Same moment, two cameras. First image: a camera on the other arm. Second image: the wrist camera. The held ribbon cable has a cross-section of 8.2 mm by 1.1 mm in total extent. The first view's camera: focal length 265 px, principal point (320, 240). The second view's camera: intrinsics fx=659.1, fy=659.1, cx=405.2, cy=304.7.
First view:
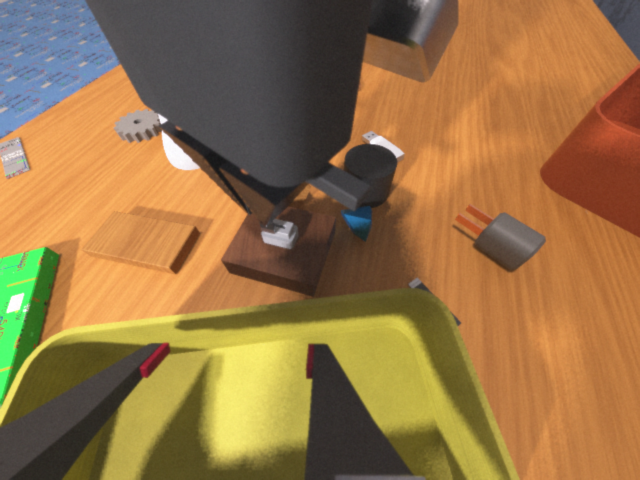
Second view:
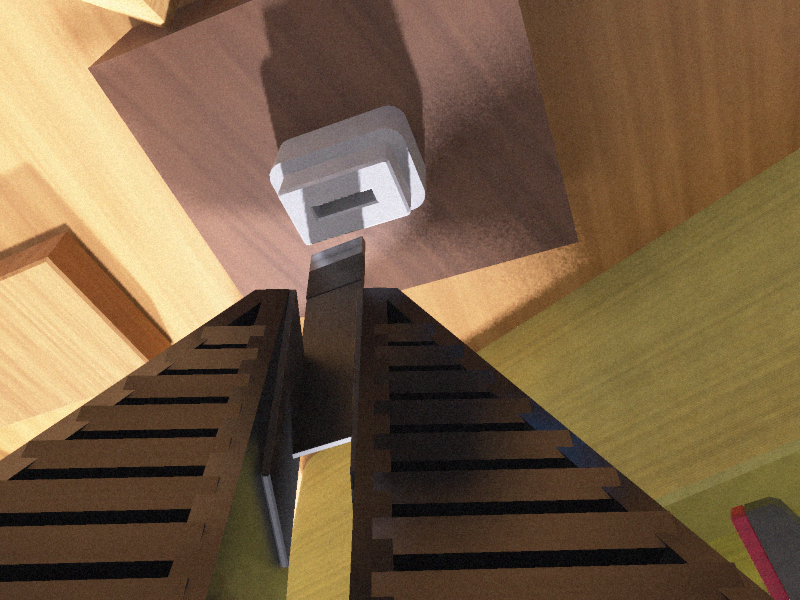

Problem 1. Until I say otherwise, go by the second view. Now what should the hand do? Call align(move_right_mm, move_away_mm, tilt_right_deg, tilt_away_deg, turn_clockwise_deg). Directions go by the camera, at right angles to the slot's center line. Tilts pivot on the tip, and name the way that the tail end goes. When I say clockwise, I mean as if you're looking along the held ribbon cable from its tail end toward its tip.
align(-0.3, -7.2, -4, 0, 2)
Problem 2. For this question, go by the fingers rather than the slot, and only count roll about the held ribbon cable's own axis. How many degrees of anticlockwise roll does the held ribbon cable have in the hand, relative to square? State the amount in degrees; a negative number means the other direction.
+23.7
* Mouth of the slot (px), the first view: (278, 225)
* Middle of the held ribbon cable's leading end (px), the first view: (268, 231)
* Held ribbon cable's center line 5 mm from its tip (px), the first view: (267, 227)
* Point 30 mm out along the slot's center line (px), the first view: (269, 190)
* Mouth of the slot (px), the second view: (344, 205)
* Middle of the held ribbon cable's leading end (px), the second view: (338, 248)
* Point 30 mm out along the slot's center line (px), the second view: (314, 356)
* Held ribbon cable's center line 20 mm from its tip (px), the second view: (331, 343)
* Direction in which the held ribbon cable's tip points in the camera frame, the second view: [-0.03, -0.65, 0.76]
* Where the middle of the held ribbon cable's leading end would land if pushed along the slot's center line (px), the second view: (338, 246)
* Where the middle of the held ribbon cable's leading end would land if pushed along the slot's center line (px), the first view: (268, 232)
